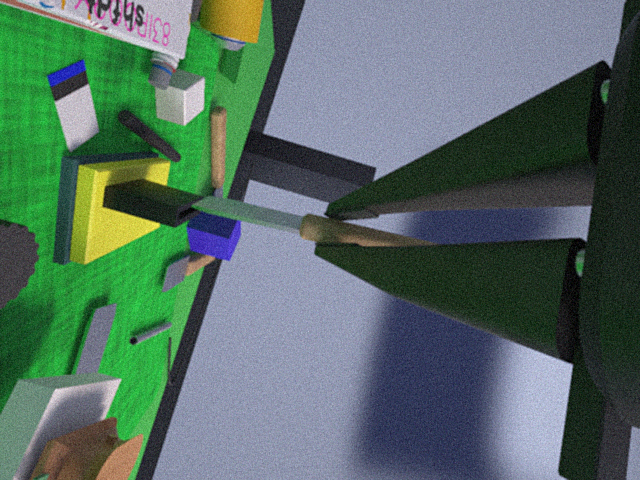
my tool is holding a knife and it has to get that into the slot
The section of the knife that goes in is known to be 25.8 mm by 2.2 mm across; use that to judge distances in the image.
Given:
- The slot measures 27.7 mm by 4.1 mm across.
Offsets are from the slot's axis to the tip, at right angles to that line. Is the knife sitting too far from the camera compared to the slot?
No

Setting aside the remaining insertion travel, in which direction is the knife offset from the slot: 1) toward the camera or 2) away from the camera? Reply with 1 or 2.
1

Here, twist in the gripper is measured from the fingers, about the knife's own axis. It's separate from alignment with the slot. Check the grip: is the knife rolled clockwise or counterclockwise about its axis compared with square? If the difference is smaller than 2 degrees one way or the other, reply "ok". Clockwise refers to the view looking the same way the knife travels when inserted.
Counterclockwise

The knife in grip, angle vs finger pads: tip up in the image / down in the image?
Down

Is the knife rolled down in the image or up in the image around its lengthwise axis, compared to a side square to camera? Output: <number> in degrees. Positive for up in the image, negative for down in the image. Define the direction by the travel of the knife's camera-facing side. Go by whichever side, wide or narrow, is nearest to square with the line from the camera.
-15

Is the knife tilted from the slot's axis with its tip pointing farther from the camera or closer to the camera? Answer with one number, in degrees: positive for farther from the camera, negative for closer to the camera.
1

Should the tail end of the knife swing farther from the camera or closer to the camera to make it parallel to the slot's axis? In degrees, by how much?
1 degree farther

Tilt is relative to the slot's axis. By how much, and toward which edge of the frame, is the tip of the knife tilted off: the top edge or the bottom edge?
3° toward the bottom edge

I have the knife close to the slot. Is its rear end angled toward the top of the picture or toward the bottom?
Top
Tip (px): (200, 201)
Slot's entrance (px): (190, 210)
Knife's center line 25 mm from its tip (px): (251, 213)
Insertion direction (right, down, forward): [-0.96, -0.28, -0.04]
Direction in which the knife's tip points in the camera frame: [-0.97, -0.23, -0.03]
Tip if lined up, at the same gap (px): (204, 215)
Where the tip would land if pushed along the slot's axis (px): (185, 196)
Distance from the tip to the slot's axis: 13.5 mm
